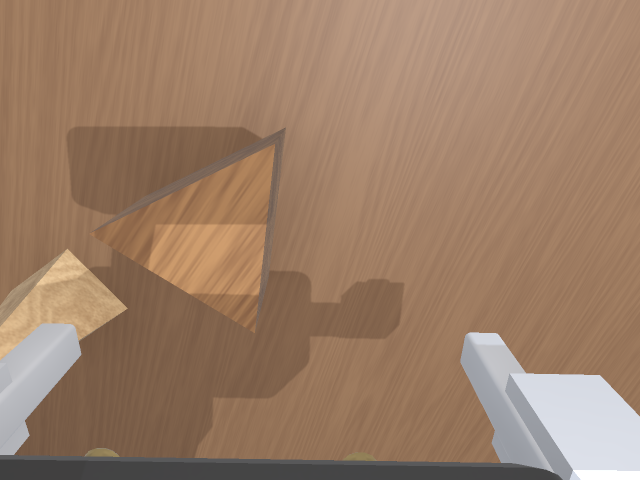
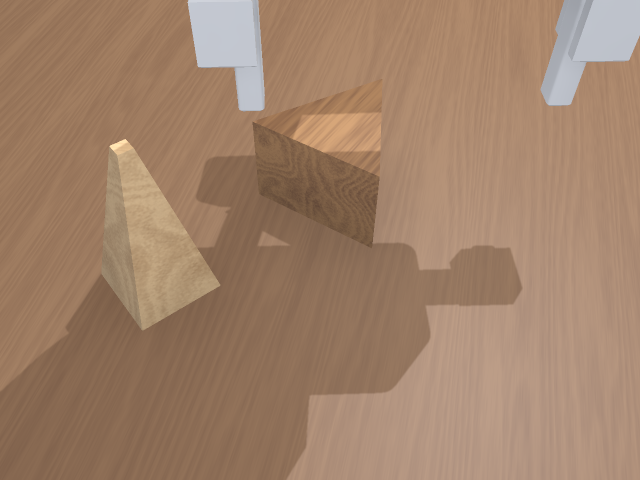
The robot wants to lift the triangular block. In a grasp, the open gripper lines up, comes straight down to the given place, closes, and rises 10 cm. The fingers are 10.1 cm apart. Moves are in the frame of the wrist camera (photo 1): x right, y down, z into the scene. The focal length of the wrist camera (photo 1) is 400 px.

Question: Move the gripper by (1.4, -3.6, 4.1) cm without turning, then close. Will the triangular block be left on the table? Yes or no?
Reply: Yes
